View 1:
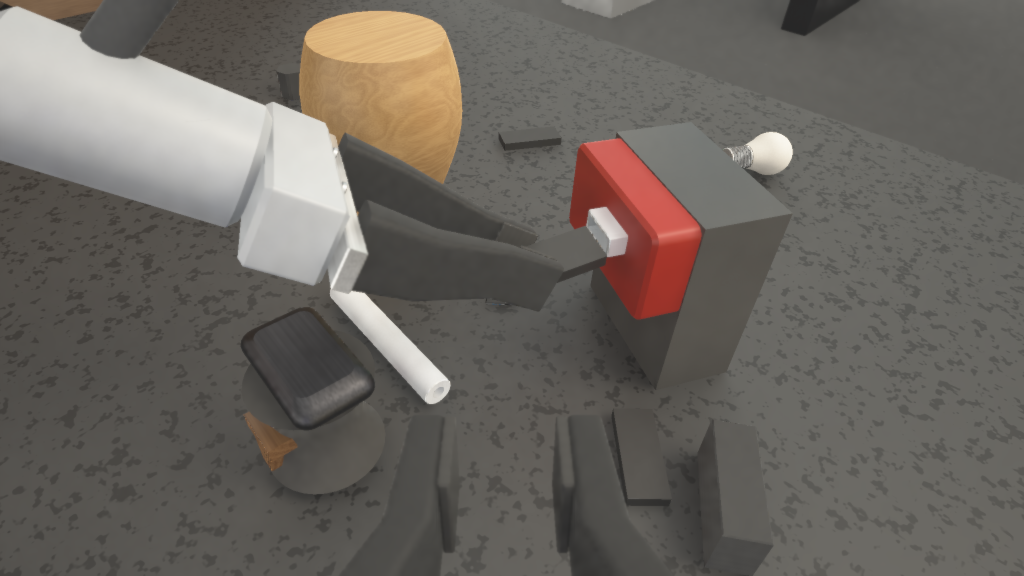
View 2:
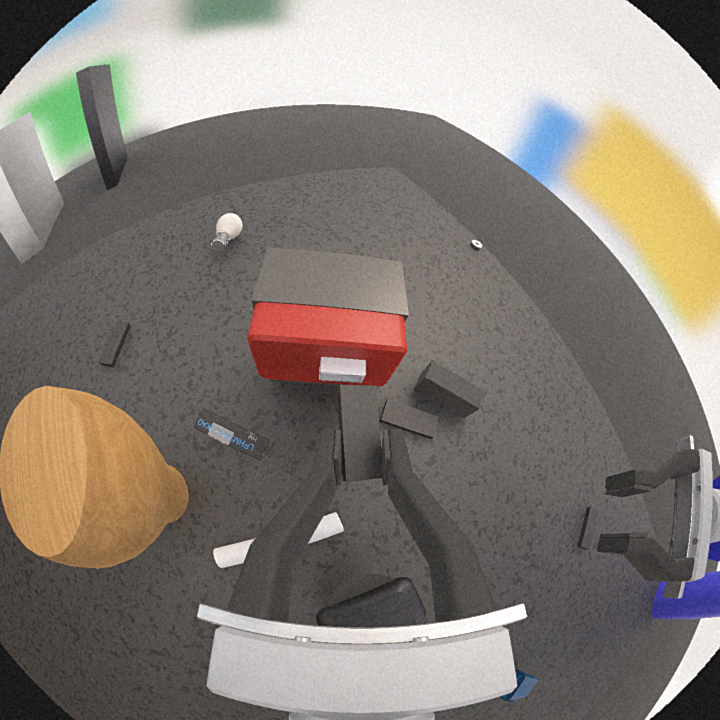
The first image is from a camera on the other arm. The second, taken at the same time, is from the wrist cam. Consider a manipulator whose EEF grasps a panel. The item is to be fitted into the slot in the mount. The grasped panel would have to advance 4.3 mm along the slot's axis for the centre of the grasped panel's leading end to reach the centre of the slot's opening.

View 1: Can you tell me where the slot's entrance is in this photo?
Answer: x=597, y=233

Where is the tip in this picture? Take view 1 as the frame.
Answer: x=595, y=245

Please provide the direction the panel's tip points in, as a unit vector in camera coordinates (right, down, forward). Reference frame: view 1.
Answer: [0.91, -0.33, 0.24]

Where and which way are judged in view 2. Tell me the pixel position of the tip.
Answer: x=356, y=386

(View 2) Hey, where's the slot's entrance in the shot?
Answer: x=341, y=377

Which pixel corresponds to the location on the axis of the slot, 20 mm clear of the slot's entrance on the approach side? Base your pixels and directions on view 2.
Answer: x=340, y=415

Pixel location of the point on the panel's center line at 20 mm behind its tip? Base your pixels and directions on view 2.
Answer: x=359, y=425

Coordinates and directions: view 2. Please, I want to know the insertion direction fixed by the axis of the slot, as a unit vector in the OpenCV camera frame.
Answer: [-0.01, -0.90, 0.44]

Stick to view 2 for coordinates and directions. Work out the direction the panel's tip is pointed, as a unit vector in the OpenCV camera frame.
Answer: [-0.08, -0.95, 0.32]

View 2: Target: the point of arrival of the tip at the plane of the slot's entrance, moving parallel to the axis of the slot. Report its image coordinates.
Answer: x=356, y=378

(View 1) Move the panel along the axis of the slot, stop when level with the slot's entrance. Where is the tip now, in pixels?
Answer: x=604, y=243

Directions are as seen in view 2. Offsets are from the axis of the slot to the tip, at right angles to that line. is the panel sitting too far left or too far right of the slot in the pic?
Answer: too far right

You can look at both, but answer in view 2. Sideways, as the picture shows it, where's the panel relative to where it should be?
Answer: Too far right

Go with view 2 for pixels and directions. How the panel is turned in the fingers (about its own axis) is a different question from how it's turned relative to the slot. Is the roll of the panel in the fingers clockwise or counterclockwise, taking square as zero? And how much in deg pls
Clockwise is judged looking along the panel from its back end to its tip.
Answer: 20 deg clockwise

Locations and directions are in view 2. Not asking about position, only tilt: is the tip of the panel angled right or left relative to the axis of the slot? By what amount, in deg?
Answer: 4 deg left

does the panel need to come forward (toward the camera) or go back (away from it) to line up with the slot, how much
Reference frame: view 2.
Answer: forward, 1.0 mm

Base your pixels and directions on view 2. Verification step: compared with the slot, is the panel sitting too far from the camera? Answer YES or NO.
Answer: YES

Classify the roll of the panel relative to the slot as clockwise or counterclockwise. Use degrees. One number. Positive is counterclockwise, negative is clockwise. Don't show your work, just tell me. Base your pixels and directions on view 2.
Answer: -9

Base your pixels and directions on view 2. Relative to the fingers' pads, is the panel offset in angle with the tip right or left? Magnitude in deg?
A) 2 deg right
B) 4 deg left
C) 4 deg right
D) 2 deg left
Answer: B

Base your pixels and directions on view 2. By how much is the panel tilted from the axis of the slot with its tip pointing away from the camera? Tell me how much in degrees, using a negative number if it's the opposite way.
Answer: -8

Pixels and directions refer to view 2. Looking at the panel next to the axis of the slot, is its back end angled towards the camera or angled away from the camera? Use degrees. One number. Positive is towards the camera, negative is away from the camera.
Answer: -8

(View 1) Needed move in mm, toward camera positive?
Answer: -5.7 mm

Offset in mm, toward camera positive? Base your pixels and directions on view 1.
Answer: 5.7 mm

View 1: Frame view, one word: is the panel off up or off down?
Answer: down

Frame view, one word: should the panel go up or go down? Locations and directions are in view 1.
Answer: up

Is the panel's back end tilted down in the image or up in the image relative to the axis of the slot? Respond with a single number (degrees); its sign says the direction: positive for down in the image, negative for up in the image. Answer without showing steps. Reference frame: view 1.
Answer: 9

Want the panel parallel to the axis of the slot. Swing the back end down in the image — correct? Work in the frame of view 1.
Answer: No
